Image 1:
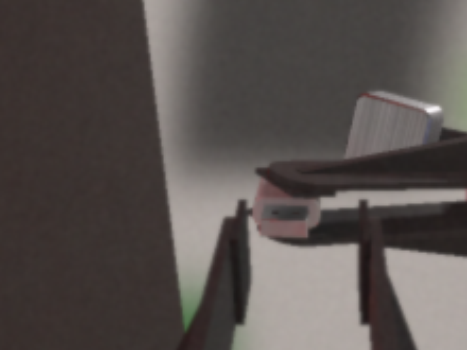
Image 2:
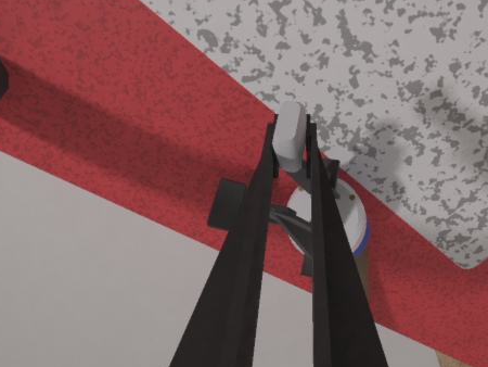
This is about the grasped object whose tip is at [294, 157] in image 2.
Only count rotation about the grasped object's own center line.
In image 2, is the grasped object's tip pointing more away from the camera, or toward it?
Away

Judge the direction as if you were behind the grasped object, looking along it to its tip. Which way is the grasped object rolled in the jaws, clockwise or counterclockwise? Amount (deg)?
Clockwise, 10 deg

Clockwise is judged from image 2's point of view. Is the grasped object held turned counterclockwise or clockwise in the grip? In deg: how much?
Clockwise, 10 deg
